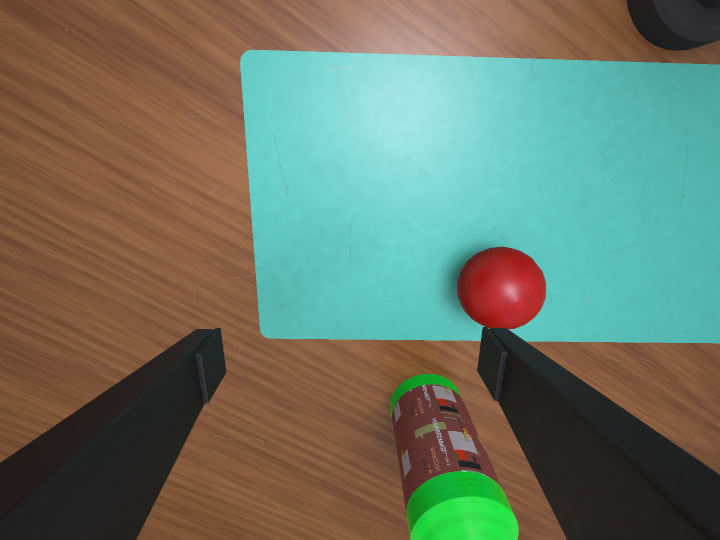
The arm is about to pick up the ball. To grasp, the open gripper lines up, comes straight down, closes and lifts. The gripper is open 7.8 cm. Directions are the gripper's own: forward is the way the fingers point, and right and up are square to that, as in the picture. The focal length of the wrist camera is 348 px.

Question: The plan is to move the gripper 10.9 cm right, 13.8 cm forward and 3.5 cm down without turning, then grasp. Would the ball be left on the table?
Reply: No
